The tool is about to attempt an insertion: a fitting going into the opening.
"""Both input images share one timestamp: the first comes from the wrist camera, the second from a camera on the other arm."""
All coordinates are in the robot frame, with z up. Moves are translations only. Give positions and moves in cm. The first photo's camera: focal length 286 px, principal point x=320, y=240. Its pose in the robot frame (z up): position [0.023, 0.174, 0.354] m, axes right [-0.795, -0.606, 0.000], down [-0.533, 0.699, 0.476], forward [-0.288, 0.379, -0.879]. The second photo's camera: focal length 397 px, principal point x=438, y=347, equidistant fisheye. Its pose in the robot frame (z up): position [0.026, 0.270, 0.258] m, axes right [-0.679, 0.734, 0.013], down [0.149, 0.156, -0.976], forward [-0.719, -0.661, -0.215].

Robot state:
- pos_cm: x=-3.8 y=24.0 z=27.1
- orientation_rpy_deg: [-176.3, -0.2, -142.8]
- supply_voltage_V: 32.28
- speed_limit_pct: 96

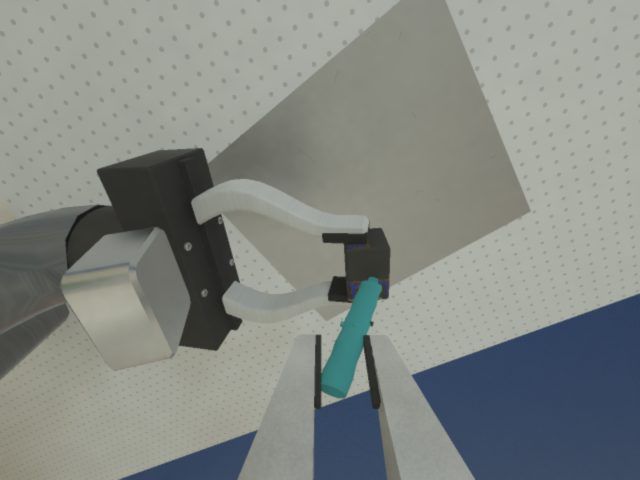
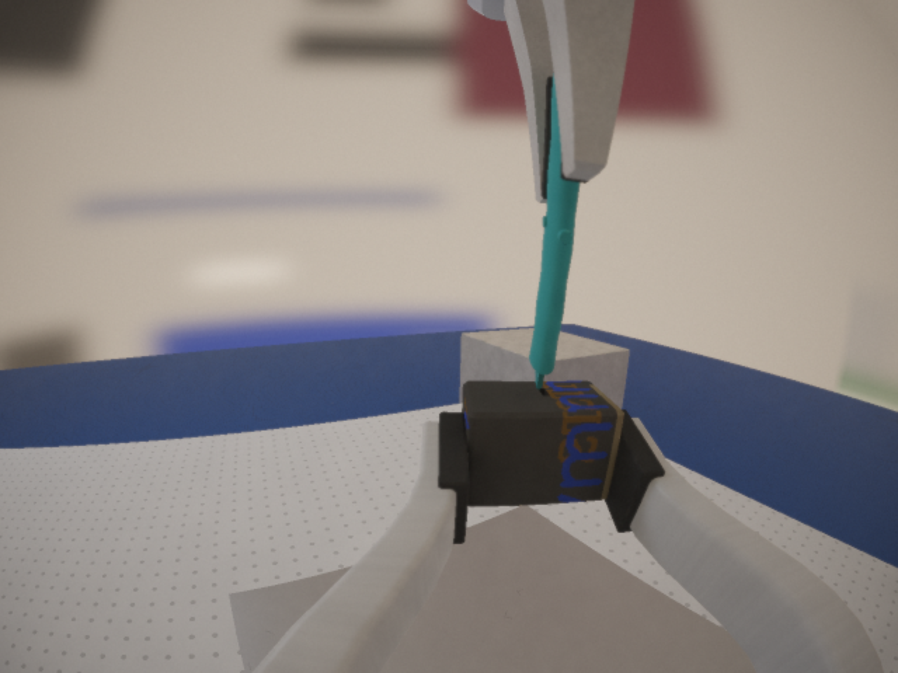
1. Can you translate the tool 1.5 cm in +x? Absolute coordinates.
x=-2.3 y=24.0 z=27.1
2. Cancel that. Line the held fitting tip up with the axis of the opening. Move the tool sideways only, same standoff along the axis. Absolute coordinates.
x=-3.8 y=24.2 z=27.1
